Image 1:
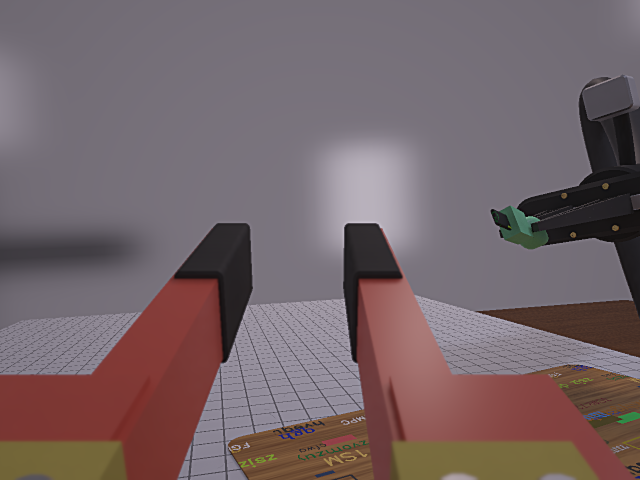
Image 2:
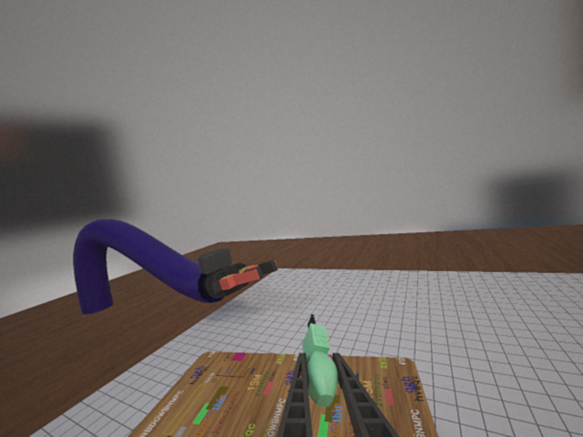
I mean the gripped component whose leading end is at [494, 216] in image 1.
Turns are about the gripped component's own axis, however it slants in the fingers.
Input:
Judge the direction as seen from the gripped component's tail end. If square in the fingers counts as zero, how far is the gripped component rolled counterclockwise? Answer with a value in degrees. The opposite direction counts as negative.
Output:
-17
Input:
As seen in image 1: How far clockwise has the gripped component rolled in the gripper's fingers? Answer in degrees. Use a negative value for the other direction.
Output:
-17
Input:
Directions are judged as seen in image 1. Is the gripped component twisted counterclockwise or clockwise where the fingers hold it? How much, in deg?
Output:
counterclockwise, 17°
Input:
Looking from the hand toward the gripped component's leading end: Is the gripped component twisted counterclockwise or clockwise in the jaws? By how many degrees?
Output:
clockwise, 17°
